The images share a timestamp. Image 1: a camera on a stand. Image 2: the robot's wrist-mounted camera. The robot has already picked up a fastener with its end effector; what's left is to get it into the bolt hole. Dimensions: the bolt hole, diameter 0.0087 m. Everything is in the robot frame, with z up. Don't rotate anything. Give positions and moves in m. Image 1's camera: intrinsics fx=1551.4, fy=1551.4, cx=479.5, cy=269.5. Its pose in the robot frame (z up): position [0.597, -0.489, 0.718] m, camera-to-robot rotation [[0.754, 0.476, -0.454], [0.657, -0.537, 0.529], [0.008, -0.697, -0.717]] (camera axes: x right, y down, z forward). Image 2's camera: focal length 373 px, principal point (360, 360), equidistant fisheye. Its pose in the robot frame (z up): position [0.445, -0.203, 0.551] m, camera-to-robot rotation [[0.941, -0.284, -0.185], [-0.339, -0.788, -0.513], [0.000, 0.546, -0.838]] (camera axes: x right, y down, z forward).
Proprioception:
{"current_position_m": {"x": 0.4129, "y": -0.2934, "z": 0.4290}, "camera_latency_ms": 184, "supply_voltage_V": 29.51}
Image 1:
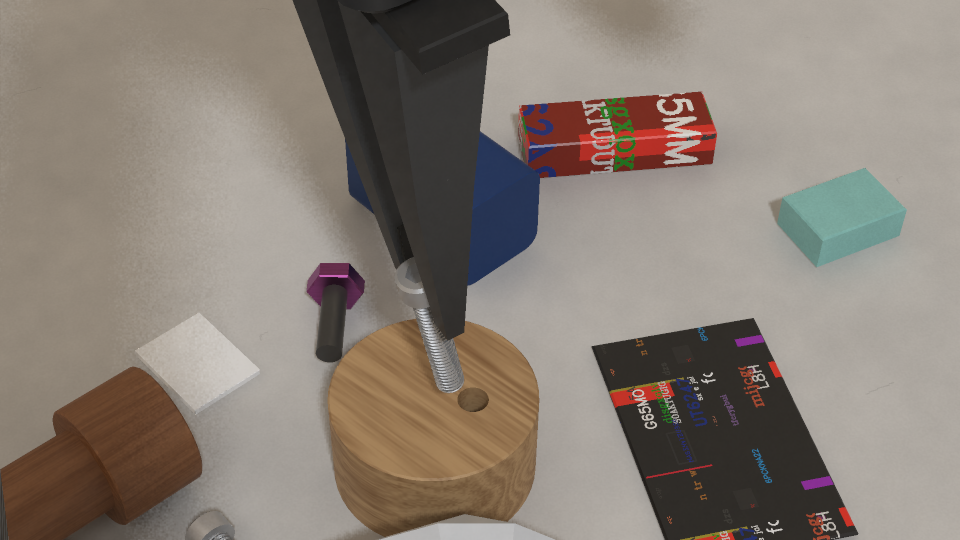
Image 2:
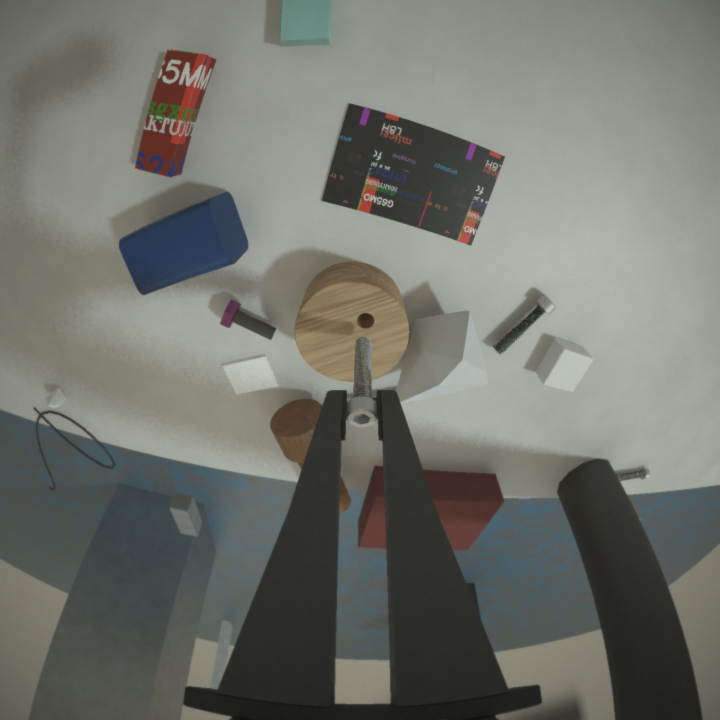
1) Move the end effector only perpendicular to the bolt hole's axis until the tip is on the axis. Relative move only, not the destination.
{"x": 0.0032, "y": 0.0056, "z": 0.0000}
